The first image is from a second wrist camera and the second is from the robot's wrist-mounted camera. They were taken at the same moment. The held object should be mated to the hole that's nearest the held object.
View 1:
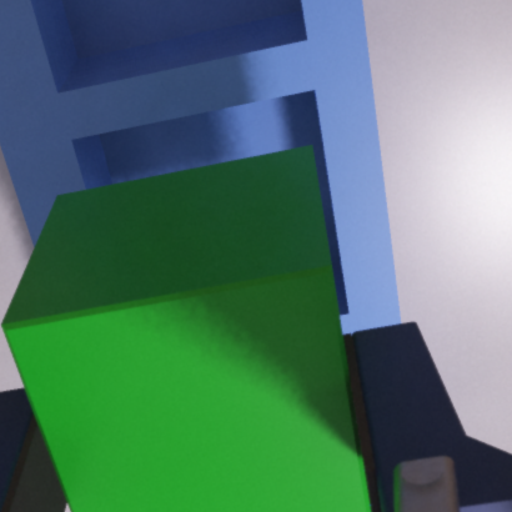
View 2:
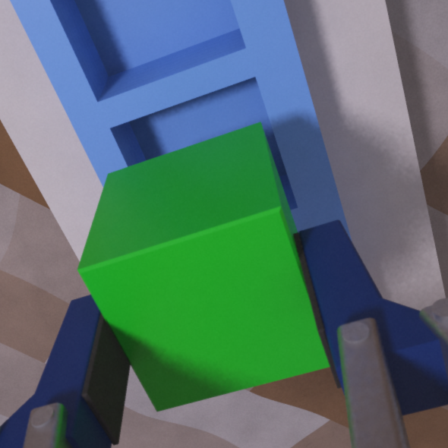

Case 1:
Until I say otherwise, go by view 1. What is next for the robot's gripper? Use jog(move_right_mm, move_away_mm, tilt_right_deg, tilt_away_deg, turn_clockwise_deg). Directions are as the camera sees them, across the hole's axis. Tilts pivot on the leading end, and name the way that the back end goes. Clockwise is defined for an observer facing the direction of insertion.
jog(0.5, 1.1, 0, 0, 0)
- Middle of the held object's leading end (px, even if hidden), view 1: [210, 285]
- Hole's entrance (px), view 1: [216, 230]
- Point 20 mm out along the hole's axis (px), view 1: [213, 270]
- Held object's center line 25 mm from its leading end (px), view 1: [205, 351]
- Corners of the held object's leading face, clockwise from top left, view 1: [62, 196], [308, 148], [344, 366], [126, 402]
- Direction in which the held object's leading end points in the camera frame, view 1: [0.03, -0.56, 0.83]
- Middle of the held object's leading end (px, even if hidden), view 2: [210, 214]
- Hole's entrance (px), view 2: [207, 169]
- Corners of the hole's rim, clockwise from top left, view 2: [109, 128], [255, 76], [298, 207], [166, 248]
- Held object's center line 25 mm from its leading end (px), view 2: [211, 260]
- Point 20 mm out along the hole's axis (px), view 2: [207, 196]
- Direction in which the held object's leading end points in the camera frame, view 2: [0.01, -0.49, 0.87]
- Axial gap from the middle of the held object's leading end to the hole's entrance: 29 mm
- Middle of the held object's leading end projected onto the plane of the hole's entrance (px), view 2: [208, 172]
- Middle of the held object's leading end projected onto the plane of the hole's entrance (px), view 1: [215, 226]
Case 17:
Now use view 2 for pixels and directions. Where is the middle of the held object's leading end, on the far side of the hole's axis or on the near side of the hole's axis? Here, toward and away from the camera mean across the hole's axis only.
Far side
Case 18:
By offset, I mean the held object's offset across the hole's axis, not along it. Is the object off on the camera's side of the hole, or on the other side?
the other side
